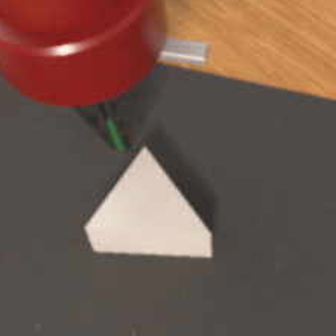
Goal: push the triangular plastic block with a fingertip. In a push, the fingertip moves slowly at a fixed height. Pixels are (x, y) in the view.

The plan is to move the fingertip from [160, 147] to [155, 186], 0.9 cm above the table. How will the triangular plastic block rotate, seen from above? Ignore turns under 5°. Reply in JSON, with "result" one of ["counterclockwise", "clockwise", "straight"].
{"result": "counterclockwise"}
